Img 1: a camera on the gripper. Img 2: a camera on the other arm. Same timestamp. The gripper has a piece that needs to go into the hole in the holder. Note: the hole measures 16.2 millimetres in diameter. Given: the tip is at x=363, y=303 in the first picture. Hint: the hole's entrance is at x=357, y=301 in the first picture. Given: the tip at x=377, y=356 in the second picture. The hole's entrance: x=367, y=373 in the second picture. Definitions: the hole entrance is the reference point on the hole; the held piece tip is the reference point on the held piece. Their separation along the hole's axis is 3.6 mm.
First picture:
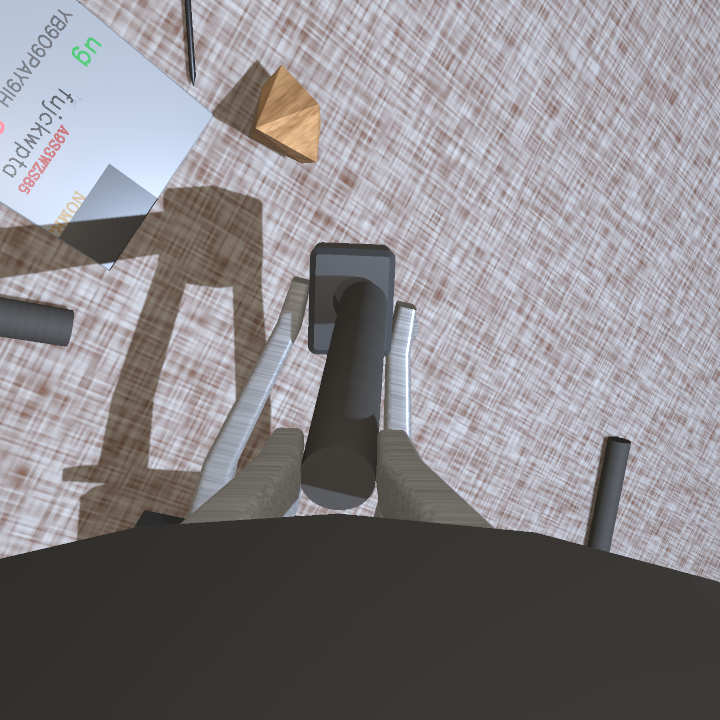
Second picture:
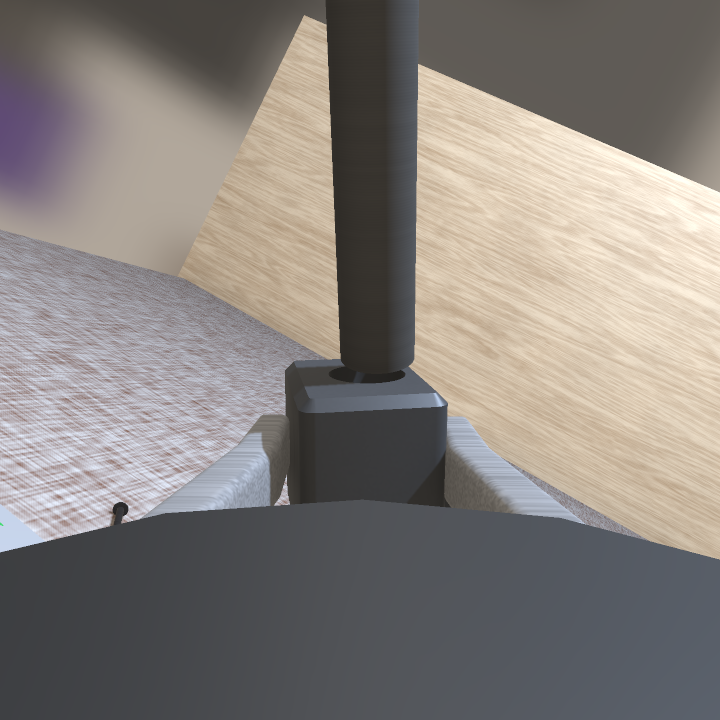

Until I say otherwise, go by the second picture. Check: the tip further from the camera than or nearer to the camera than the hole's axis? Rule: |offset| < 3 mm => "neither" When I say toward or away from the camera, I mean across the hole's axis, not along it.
neither
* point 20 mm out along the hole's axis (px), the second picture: x=367, y=278

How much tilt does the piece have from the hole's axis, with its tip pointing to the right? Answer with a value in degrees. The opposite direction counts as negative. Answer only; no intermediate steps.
1

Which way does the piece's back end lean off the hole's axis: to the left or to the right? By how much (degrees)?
left, 1 deg

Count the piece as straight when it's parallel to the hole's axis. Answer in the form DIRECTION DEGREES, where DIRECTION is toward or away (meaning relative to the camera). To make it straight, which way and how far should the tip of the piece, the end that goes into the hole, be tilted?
toward 14

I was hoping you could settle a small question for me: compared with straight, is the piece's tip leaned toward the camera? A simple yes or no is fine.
No
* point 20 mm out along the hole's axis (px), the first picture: x=358, y=310
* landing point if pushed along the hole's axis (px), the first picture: x=363, y=302
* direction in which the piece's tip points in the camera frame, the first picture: [0.06, -0.44, 0.90]
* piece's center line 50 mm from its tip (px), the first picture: x=353, y=373
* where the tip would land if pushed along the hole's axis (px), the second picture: x=377, y=373

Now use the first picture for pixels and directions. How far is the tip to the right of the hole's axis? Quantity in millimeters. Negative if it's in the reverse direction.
2.1
